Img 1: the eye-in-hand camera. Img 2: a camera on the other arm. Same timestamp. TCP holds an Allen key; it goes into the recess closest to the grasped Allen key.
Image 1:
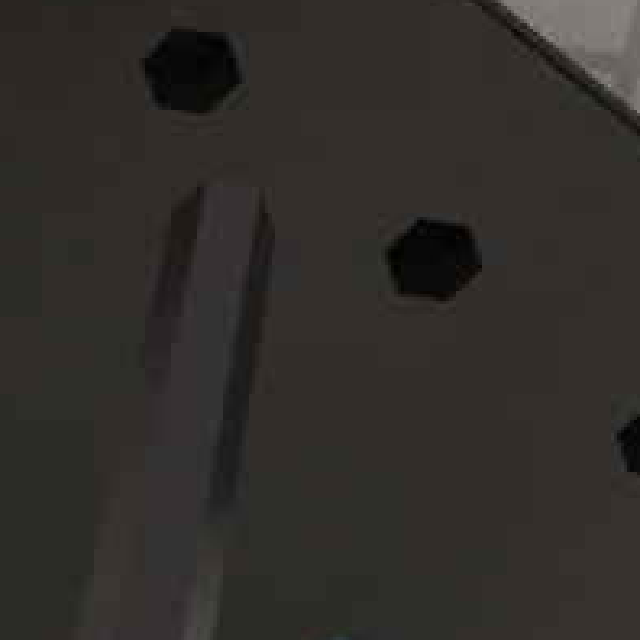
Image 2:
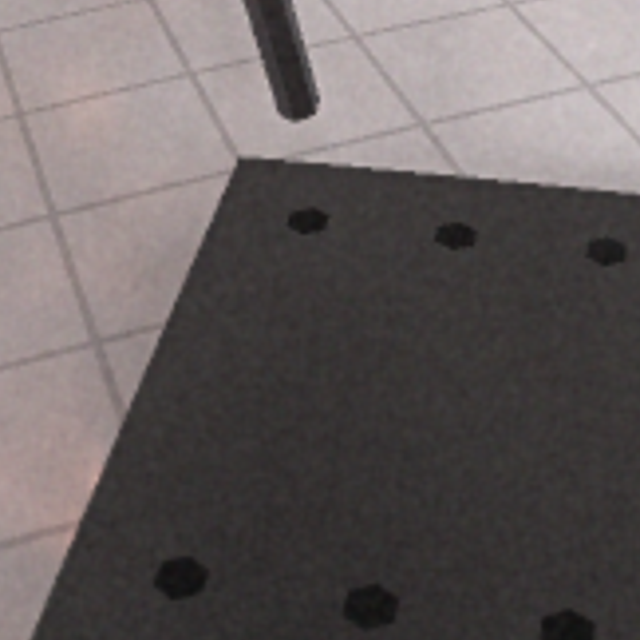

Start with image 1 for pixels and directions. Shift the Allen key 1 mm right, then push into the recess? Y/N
No. Swing the Allen key's rear end 14° right, pivoting on its tip. Then make that move, and slide it straight in.
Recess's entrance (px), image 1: [191, 71]
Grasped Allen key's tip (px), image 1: [225, 217]
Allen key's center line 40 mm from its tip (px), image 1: [146, 627]
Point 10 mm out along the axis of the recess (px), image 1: [209, 131]
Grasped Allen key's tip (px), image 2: [300, 109]
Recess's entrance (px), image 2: [308, 221]
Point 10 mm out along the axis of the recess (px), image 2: [305, 169]
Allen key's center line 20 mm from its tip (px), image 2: [269, 7]
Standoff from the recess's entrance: 22 mm
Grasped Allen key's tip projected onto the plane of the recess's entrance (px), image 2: [307, 223]
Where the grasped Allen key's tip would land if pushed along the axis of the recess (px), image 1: [184, 78]
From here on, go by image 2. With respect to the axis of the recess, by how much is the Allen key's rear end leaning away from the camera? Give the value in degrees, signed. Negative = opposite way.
-10
